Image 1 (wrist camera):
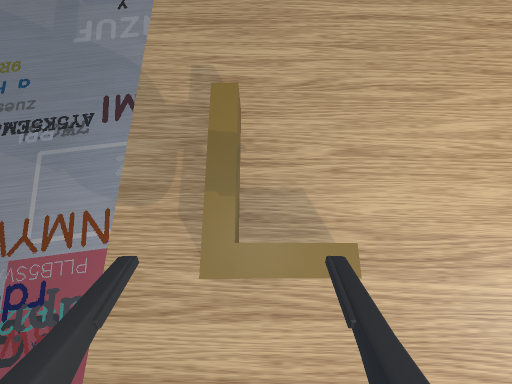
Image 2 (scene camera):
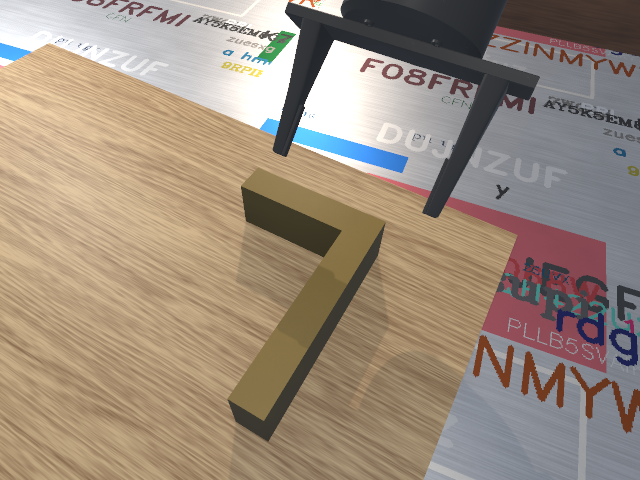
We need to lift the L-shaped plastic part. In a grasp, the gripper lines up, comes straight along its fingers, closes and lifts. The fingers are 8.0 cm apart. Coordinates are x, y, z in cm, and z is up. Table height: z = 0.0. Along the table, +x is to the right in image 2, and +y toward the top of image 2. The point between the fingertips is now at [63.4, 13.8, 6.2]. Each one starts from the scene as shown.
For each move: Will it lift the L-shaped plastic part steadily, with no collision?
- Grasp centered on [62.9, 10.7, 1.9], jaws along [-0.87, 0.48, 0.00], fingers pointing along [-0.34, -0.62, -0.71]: Yes
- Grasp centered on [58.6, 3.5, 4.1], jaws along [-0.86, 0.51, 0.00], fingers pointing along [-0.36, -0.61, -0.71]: No
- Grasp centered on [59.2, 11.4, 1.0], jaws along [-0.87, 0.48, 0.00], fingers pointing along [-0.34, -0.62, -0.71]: No
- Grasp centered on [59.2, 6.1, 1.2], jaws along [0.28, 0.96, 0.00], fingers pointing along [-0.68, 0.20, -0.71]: No
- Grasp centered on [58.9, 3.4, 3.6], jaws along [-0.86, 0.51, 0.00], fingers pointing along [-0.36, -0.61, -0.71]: No
